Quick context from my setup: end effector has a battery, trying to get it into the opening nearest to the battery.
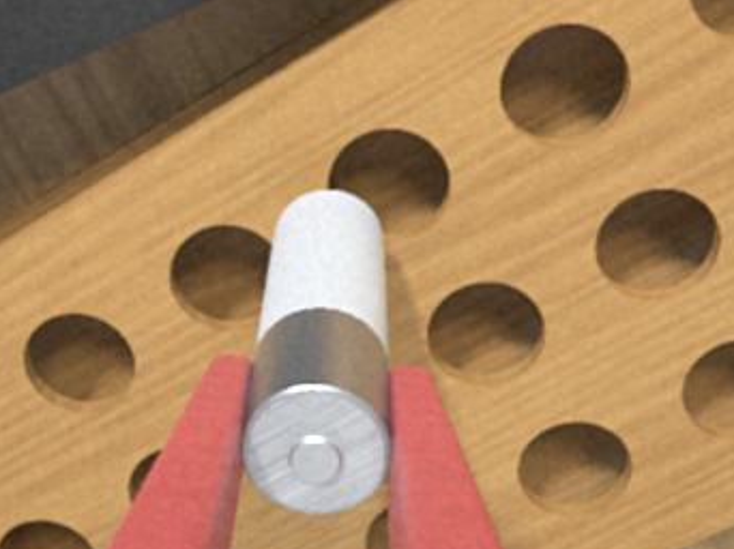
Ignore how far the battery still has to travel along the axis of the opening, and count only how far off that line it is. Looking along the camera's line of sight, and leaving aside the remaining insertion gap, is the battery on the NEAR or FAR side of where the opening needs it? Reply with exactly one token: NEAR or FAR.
FAR
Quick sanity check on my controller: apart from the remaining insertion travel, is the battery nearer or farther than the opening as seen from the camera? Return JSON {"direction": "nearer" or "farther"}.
{"direction": "farther"}
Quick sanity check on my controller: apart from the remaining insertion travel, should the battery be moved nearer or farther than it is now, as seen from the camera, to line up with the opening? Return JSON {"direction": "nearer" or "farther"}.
{"direction": "nearer"}
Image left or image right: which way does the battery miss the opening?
Image left
